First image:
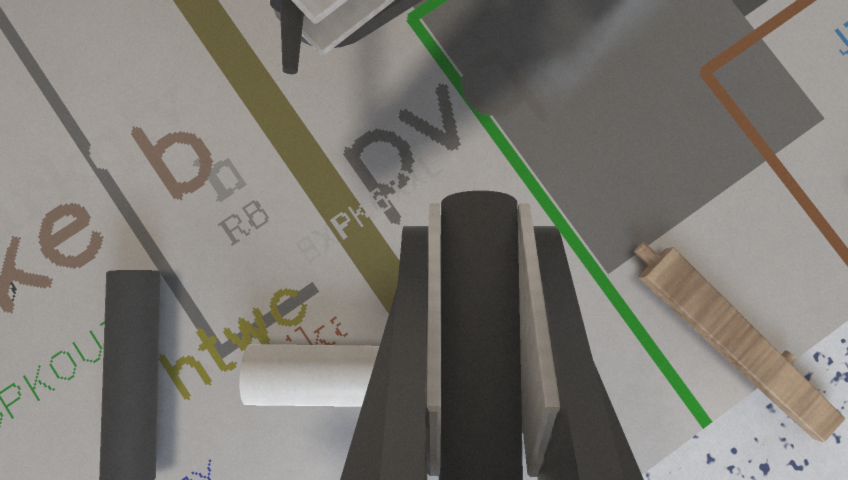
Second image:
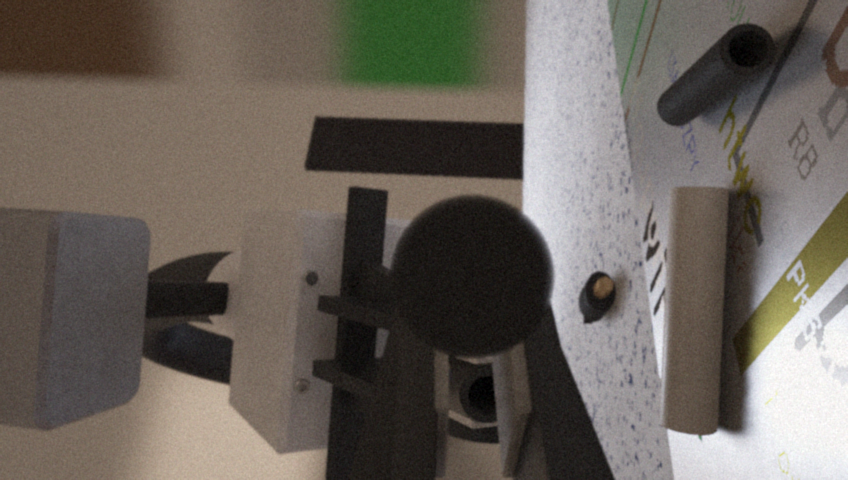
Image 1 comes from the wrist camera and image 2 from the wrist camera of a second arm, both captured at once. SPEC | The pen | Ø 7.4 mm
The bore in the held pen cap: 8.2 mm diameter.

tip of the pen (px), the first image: x=290, y=71
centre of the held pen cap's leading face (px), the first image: x=479, y=201
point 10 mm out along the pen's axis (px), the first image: x=287, y=136
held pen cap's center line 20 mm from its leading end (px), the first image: x=479, y=332
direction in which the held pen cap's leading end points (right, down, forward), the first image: [0.01, -0.97, 0.22]
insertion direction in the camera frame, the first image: [0.00, -0.99, 0.13]
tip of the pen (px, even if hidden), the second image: x=470, y=258
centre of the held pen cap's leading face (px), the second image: x=487, y=395
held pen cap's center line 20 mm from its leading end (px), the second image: x=477, y=374
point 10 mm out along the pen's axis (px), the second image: x=469, y=257
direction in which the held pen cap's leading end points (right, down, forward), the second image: [0.02, -0.01, -1.00]
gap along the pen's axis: 18 mm
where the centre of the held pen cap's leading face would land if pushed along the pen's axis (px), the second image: x=490, y=420
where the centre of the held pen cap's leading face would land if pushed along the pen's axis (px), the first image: x=478, y=85
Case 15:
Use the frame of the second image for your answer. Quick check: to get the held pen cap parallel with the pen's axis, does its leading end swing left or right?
left
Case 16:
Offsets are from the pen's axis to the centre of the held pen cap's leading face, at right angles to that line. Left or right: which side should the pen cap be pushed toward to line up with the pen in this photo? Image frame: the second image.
left
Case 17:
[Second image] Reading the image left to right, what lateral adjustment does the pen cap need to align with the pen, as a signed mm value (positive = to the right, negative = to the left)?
-4 mm
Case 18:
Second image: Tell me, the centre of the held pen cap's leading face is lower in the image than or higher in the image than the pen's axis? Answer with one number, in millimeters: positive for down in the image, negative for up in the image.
29
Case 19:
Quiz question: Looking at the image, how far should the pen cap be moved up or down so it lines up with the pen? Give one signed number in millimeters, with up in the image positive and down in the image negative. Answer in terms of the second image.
+29 mm
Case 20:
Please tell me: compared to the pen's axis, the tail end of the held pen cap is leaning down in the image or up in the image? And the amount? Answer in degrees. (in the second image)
1 degree up
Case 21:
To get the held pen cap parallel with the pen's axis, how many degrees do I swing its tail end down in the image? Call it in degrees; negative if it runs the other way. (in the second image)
1
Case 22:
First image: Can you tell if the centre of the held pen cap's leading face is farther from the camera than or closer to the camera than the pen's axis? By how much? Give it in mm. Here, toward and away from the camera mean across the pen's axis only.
3 mm farther
